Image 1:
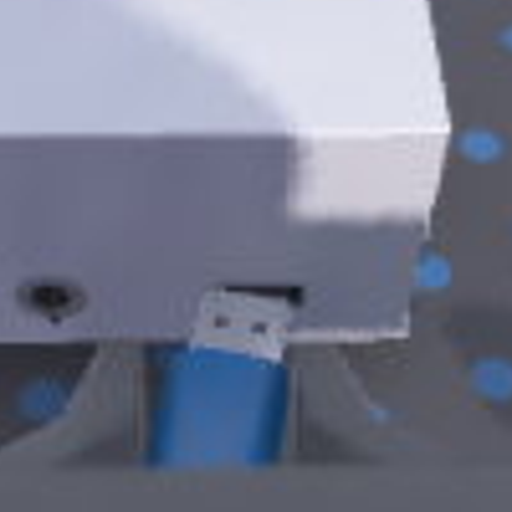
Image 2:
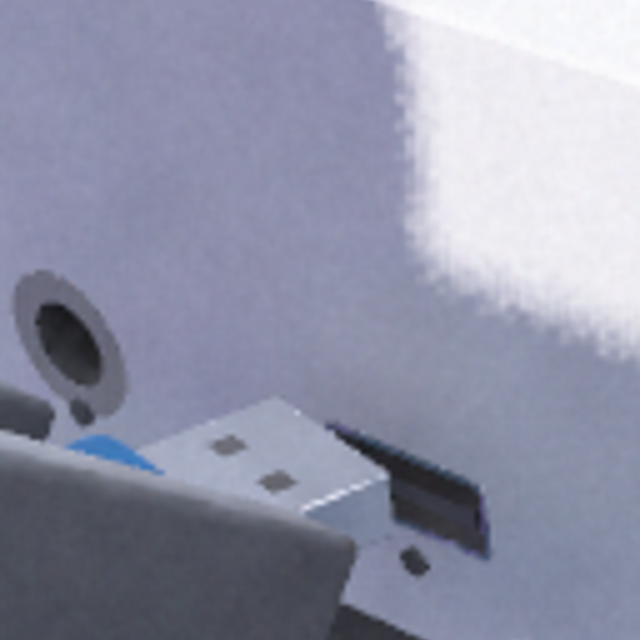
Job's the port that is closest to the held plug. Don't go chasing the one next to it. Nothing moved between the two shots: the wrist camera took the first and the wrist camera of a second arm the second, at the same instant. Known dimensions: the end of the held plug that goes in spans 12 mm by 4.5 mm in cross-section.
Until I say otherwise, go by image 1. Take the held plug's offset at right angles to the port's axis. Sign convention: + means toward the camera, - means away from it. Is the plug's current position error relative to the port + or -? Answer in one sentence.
The error is +.
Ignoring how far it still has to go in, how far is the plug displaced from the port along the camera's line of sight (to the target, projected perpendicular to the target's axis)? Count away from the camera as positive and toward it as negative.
-4 mm
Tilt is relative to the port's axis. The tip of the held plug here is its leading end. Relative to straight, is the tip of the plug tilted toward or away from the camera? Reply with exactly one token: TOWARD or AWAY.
AWAY
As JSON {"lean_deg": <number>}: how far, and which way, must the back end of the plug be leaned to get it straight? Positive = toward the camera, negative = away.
{"lean_deg": -4.3}
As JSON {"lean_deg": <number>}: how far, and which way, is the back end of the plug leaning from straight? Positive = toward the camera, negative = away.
{"lean_deg": 4.3}
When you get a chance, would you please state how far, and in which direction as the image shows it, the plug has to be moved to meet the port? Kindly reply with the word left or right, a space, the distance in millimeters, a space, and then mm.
right 2 mm
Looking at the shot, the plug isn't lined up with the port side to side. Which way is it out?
Left
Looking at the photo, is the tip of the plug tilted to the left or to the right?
To the right.
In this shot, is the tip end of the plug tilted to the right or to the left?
It's tilted to the right.
